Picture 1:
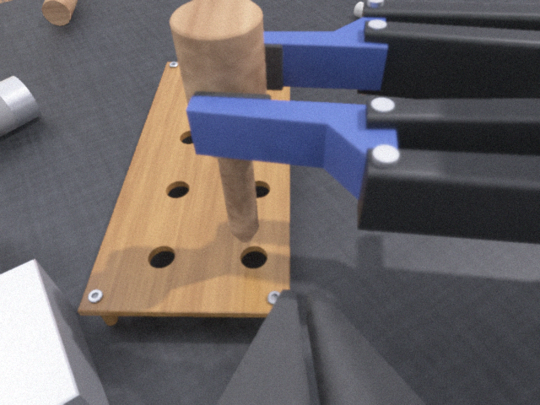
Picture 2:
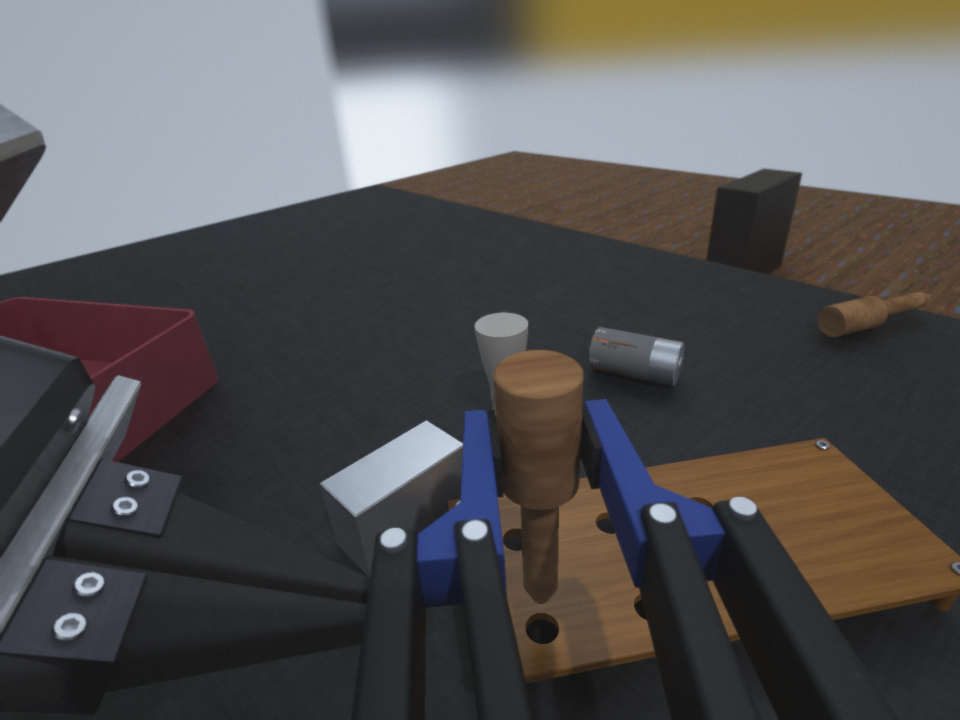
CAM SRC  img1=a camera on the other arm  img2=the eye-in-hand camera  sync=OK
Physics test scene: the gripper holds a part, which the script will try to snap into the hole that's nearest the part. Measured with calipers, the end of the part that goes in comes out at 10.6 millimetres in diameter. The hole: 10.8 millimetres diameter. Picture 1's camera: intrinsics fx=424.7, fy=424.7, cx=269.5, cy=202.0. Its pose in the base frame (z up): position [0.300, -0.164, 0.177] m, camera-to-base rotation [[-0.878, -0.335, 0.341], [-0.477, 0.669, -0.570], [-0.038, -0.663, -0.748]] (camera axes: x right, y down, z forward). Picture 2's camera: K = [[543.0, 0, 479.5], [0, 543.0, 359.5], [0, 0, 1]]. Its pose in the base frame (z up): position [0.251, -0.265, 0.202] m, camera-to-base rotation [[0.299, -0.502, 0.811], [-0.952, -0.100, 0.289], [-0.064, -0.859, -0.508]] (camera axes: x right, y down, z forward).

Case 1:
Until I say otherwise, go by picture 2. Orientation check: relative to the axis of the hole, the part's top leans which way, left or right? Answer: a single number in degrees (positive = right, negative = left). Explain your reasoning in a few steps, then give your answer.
Lower end at [540, 596]
50 mm back along its center line: [539, 476]
If it were straight, that would be at [539, 476]
The difference has a component of 0.0 px left
At about 3.79 px/mm, that's 0.0 / 3.79 = 0.0 mm
Its top leans asin(0.0 / 50) = 0° that way
=> 0
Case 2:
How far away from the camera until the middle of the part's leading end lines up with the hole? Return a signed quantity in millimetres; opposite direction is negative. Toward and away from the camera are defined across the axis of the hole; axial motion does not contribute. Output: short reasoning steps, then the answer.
Picture 2: lower end at [540, 596], hole at [542, 628]
Picture 1: lower end at [245, 237], hole at [253, 257]
Let g be the gap along the axis, d the offset away from picture 2's camera, and s the offset to the right in picture 2
s ≈ -0.3 mm
In picture 2 it looks 8.8 mm out along the axis: 0.55 g + 0.84 d = 8.8
In picture 1 it looks -2.1 mm across the axis (right is positive): -0.92 d + 0.39 s = -2.1
Solving: g = 12.7 mm, d = 2.2 mm
=> -2.2
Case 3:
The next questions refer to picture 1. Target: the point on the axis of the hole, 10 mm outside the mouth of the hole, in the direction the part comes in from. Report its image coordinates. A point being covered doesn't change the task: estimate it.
[252, 242]
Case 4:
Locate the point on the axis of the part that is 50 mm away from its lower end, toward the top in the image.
[231, 130]
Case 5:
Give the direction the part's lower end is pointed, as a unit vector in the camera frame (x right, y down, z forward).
[0.04, 0.66, 0.75]
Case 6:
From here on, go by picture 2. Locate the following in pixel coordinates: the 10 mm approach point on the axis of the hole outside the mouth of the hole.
[541, 608]
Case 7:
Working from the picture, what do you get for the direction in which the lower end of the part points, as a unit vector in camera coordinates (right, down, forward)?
[0.06, 0.86, 0.51]
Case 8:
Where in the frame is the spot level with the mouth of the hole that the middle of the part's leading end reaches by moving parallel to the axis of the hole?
[541, 621]
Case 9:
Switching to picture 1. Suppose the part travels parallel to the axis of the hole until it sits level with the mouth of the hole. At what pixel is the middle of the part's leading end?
[248, 256]
